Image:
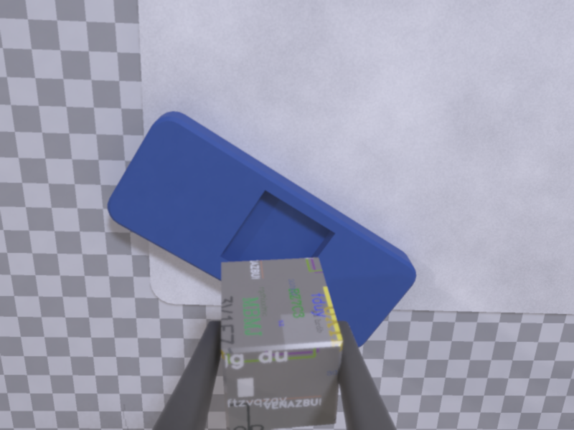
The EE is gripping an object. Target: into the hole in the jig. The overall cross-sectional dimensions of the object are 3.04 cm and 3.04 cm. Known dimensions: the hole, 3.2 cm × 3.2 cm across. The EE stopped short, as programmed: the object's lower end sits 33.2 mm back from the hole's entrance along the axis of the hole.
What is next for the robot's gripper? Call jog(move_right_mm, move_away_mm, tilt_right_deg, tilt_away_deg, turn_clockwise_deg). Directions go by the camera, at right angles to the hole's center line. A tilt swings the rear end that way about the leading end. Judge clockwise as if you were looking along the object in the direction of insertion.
jog(3.2, -3.9, -4, -8, 34)

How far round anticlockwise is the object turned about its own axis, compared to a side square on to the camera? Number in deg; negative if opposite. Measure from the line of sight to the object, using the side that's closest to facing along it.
-6

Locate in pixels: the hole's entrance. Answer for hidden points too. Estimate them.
[277, 244]

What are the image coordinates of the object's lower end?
[270, 297]

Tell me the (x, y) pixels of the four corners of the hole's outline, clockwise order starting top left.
[265, 189], [335, 233], [289, 295], [219, 256]

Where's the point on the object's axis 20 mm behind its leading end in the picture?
[275, 339]

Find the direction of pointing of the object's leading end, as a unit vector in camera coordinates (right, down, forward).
[-0.11, -0.48, 0.87]

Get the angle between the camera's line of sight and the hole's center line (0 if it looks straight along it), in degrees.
24

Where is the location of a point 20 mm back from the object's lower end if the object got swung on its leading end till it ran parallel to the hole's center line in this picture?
[270, 331]
